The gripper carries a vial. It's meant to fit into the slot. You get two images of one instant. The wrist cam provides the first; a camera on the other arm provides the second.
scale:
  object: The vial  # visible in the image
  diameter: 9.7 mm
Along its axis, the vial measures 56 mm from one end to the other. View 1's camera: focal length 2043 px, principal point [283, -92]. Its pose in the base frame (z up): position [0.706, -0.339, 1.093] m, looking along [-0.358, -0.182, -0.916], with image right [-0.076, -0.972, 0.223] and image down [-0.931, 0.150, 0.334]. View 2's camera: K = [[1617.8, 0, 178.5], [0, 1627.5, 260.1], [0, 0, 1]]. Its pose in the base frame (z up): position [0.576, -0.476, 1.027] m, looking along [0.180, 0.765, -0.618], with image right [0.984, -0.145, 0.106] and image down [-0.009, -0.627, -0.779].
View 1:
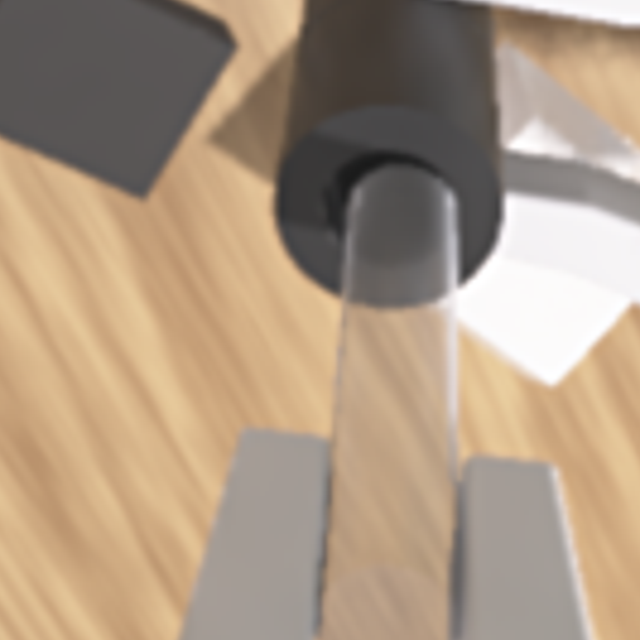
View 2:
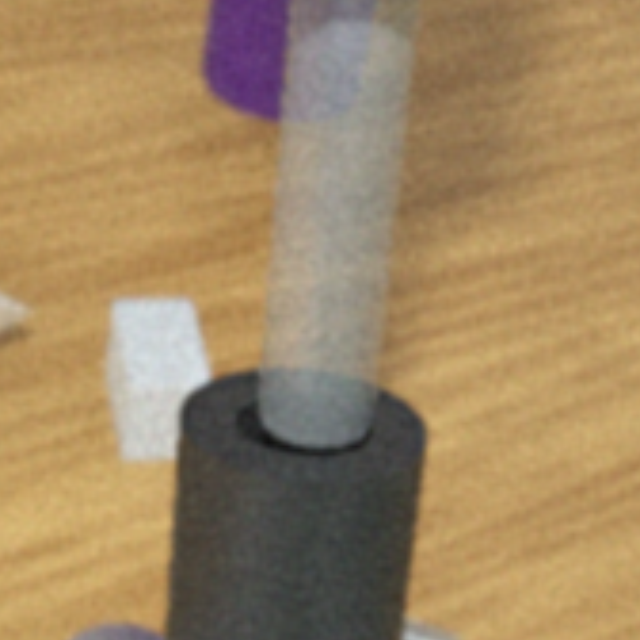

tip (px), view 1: [402, 206]
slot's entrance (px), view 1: [388, 209]
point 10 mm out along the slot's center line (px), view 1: [385, 266]
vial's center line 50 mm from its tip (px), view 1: [389, 564]
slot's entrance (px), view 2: [303, 421]
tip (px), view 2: [314, 422]
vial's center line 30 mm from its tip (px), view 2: [348, 80]
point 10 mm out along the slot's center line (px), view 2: [313, 314]
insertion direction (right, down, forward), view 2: [-0.06, 0.93, 0.37]
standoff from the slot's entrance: 0.5 mm
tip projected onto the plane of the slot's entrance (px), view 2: [313, 428]
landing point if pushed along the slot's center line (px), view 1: [402, 204]

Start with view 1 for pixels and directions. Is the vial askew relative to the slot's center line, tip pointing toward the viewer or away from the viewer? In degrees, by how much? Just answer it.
0 deg
